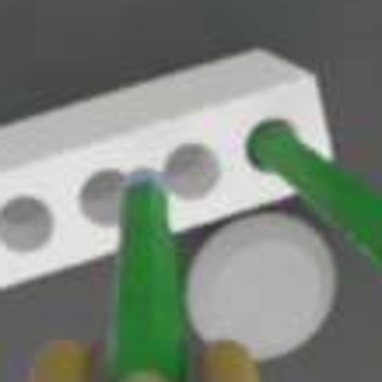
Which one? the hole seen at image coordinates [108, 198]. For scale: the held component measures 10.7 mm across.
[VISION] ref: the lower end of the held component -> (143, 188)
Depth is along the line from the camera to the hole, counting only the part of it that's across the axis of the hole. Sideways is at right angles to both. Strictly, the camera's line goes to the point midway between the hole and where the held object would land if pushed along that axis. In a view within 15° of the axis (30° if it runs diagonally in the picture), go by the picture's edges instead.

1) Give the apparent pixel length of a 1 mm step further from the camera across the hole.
4.1
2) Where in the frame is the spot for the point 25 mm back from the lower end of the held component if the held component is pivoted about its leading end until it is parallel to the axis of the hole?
(166, 222)
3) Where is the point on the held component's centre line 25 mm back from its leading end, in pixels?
(143, 221)
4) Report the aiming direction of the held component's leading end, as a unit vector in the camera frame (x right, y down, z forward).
[0.00, -0.28, 0.96]
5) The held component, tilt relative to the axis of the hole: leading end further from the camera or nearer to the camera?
further
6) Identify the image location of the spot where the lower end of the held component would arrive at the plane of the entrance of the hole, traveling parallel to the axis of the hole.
(135, 175)
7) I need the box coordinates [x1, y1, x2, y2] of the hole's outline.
[78, 168, 139, 227]
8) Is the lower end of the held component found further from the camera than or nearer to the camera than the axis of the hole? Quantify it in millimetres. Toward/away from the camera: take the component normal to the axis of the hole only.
1 mm nearer
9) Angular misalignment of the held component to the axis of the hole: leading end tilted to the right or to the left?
right
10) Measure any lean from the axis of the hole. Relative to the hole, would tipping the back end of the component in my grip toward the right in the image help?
Yes
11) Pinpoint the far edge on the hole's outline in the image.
(123, 223)
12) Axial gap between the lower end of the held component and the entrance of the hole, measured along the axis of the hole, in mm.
Hard to tell from this far: about 0 to 15 mm. A closer look would settle it.
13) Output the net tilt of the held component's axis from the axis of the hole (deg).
10
